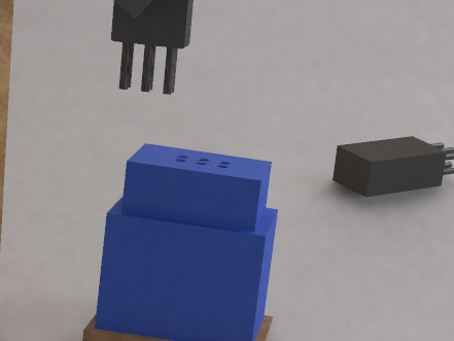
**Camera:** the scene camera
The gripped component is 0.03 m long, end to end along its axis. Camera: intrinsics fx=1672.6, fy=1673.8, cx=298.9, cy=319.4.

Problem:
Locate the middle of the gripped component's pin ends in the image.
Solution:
(146, 90)
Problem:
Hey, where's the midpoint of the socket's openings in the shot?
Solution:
(201, 161)
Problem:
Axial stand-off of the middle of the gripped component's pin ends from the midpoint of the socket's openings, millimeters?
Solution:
11 mm
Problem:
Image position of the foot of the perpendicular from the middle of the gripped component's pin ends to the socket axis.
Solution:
(209, 93)
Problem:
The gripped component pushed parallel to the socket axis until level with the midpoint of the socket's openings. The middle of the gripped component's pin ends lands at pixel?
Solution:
(139, 160)
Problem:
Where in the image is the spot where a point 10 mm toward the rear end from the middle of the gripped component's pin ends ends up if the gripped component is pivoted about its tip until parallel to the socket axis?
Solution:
(153, 27)
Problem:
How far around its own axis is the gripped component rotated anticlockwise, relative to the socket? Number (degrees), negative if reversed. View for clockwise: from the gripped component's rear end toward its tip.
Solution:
2
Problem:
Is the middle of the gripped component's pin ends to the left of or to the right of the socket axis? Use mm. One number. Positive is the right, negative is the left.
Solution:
-10
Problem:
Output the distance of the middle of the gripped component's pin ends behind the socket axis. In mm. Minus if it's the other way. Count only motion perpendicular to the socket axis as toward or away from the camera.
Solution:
-5
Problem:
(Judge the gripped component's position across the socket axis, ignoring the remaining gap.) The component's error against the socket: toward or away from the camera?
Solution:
Toward
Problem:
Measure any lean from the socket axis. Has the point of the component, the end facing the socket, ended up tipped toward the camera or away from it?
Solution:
Toward the camera
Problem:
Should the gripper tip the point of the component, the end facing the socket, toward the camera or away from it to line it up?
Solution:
Away from it
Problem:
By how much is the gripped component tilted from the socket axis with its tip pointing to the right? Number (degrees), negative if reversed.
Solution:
1
